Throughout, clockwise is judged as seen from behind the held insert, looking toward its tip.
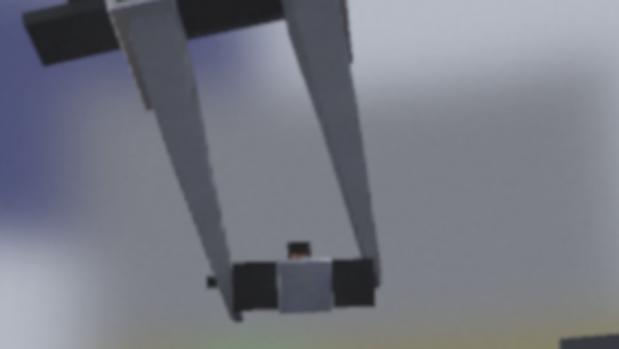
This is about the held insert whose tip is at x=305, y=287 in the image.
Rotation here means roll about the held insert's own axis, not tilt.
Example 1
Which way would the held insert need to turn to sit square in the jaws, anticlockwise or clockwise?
clockwise

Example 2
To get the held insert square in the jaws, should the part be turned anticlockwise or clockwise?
clockwise
